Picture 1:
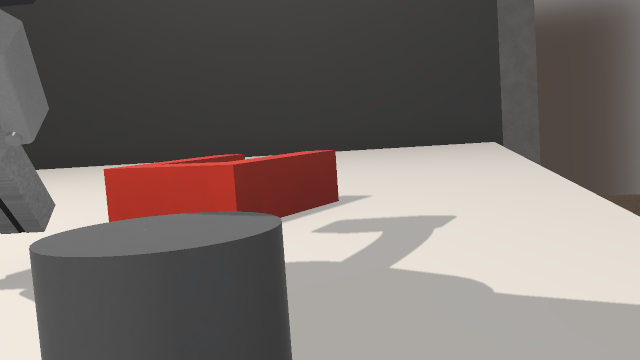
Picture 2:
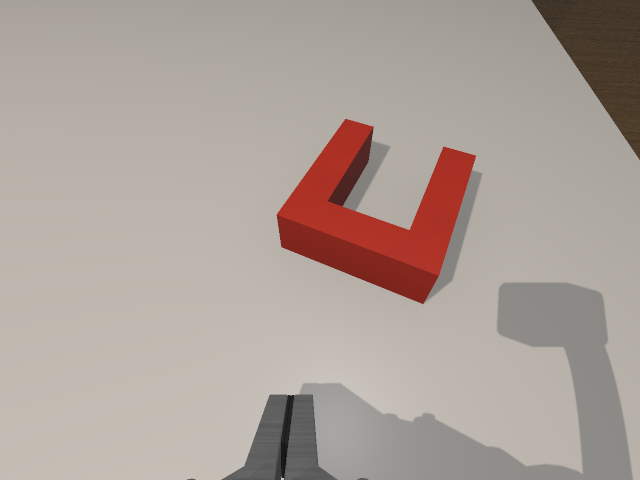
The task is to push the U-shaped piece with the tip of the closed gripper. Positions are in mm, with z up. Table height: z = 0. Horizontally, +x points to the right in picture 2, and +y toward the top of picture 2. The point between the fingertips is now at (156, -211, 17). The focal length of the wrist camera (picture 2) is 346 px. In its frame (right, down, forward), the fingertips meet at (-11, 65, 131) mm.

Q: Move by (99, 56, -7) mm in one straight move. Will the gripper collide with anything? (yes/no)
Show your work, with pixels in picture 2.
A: Path of the gripper's tip: (291, 410) to (500, 287)
Height above the table: 17 mm to 10 mm
Nothing is in the way.
Answer: no
